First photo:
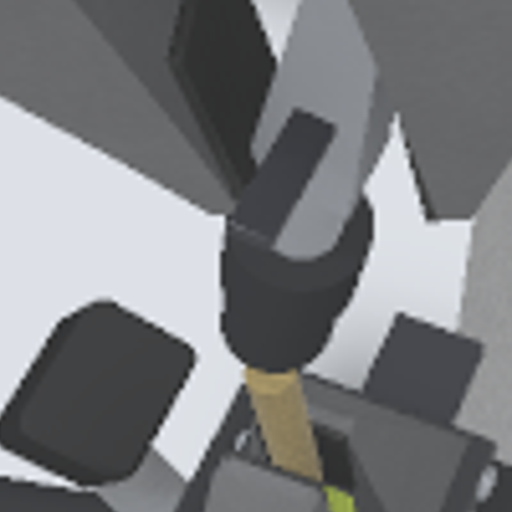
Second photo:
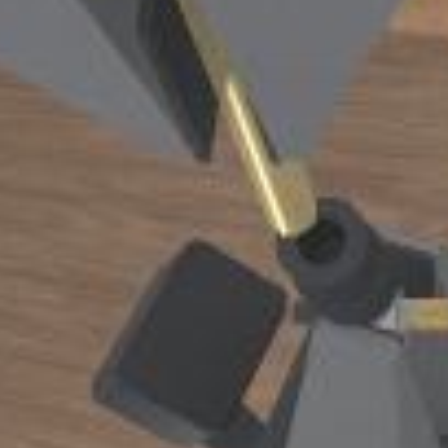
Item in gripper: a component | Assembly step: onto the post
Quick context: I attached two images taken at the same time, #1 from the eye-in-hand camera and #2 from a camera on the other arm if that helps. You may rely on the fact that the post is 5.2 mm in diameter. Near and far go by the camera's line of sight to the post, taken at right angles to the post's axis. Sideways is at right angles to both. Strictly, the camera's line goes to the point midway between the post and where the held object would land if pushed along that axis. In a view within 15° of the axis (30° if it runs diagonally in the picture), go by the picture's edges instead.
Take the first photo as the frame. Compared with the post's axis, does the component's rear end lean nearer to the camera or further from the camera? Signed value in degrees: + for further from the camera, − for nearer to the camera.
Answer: -4.8

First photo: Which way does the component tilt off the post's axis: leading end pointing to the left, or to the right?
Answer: left

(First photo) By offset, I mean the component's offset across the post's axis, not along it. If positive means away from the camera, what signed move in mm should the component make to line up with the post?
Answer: -0.8 mm

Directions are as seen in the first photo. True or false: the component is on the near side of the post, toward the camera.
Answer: False

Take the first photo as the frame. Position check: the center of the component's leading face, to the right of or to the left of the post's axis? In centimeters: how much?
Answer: right, 0.18 cm

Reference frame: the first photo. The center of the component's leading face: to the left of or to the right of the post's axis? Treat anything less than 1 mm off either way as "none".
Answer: right
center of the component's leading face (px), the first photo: [277, 322]
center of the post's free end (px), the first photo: [270, 370]
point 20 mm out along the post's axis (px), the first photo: [247, 290]
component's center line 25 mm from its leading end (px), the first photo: [304, 213]
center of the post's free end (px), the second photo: [292, 213]
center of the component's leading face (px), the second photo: [321, 240]
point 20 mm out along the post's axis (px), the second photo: [317, 282]
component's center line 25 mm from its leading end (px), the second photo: [356, 284]
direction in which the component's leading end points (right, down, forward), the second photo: [-0.04, -0.36, -0.93]
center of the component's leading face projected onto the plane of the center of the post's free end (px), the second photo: [309, 205]
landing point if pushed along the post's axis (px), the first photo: [286, 358]
